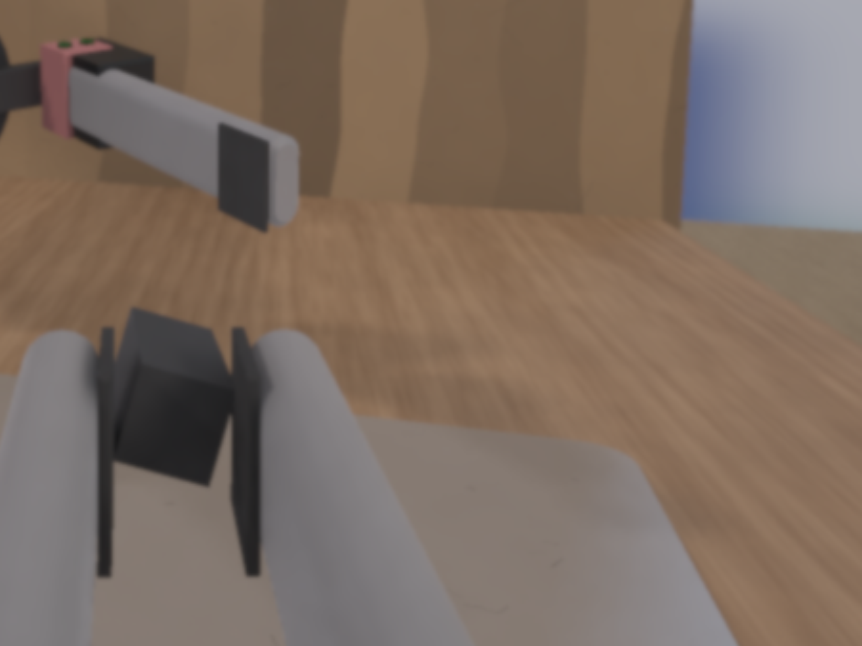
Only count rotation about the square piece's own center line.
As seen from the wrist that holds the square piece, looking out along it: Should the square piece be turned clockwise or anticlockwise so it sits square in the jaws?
anticlockwise
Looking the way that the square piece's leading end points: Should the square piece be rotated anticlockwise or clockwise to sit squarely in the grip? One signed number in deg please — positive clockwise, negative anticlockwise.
-17
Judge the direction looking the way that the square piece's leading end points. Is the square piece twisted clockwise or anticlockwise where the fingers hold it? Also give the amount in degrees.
17° clockwise
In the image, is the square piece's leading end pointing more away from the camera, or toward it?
away
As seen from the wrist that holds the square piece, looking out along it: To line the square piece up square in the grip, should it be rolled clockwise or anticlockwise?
anticlockwise
